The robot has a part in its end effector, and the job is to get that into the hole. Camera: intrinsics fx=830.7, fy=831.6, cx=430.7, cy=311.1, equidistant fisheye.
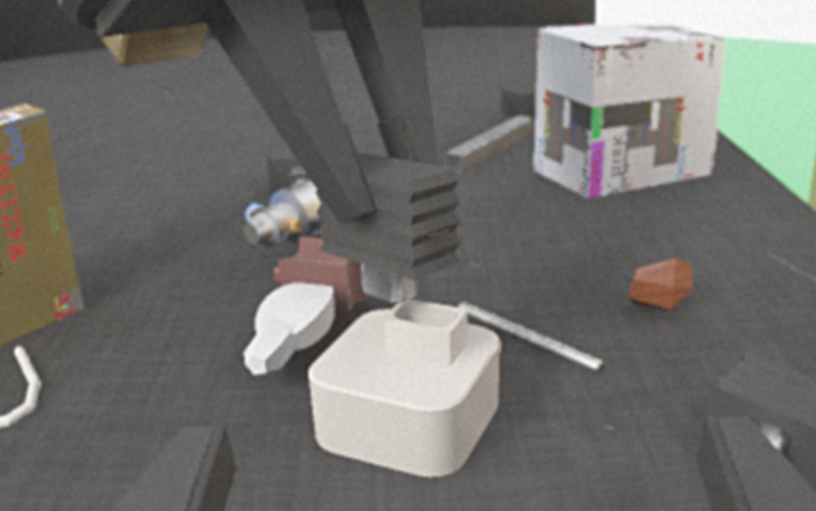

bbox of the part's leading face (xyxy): [364, 284, 415, 302]
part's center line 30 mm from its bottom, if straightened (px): (385, 190)
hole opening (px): (425, 314)
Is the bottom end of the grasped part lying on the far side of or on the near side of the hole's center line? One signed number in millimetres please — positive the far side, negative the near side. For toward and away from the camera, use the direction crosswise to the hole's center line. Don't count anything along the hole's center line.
6.6
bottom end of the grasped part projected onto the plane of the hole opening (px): (390, 304)
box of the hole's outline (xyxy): [393, 302, 458, 326]
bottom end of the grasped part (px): (389, 292)
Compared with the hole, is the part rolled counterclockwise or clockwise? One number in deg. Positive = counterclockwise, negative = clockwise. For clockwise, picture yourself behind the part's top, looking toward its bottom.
-20.5
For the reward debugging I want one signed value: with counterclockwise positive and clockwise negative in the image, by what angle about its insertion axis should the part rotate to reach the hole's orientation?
20.5°
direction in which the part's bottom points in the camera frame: [0.03, 0.92, 0.39]
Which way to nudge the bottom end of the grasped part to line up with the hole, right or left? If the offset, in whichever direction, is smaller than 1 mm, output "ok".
right
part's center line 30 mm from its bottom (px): (384, 186)
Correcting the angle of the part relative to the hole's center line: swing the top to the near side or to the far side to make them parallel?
near side
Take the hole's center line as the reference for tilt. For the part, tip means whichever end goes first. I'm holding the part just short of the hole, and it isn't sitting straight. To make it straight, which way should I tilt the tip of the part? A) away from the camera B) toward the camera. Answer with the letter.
A
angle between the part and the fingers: 24.9°
